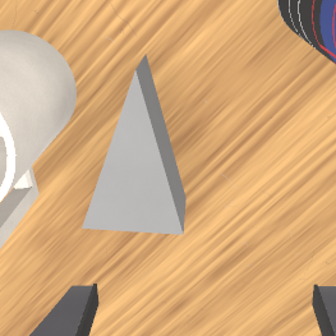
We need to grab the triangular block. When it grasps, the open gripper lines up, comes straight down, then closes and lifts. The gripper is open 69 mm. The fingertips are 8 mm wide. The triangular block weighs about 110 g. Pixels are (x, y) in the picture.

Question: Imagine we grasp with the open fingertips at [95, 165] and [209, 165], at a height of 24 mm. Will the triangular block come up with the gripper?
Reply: Yes.
